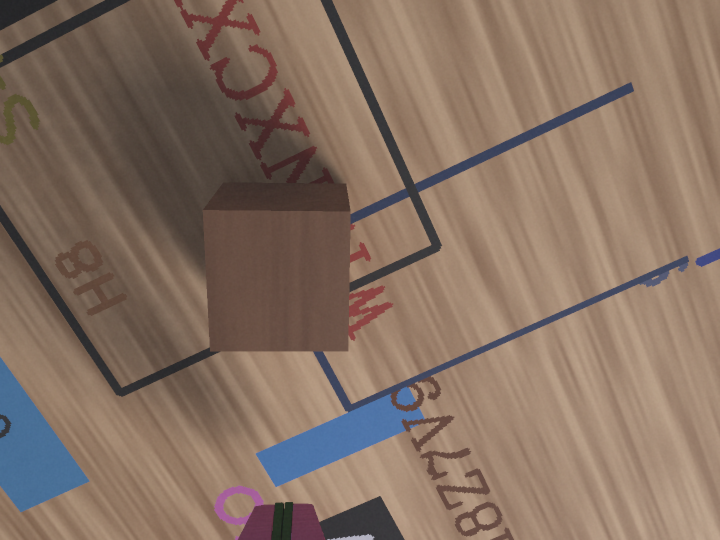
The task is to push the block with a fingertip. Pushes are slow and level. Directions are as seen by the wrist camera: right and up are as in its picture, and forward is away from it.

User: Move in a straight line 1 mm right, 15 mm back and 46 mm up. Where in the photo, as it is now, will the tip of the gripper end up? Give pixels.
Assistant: (282, 297)

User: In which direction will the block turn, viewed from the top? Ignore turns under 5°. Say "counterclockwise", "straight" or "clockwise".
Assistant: straight

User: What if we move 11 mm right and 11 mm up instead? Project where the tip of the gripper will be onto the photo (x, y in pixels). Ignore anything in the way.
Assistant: (337, 463)

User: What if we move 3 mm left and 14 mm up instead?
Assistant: (270, 445)

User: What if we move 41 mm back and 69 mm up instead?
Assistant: (253, 148)
